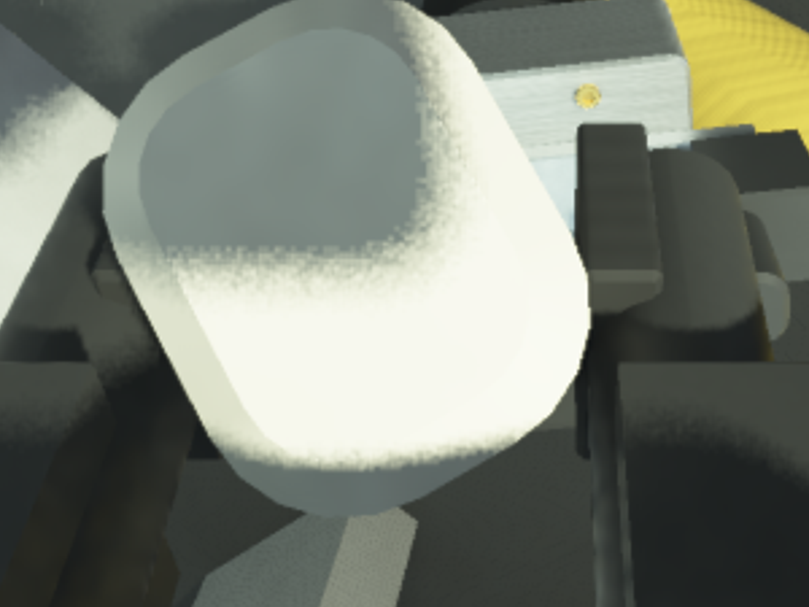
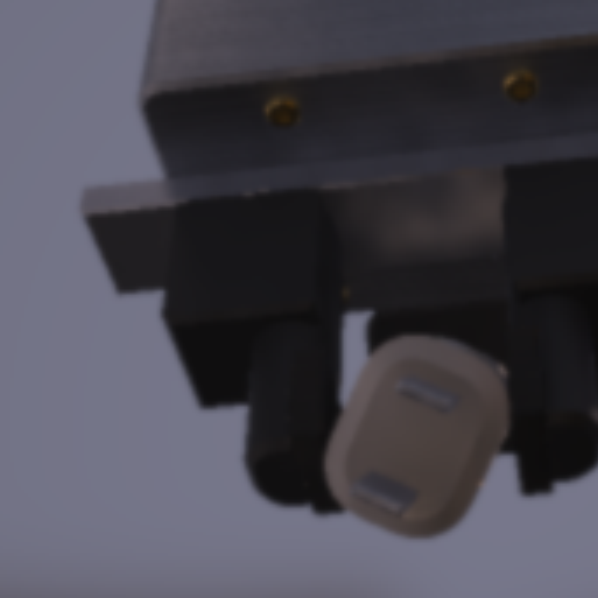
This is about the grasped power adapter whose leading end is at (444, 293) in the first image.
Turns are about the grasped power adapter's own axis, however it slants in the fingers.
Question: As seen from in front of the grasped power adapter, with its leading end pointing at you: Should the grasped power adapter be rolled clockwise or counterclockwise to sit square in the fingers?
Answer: counterclockwise
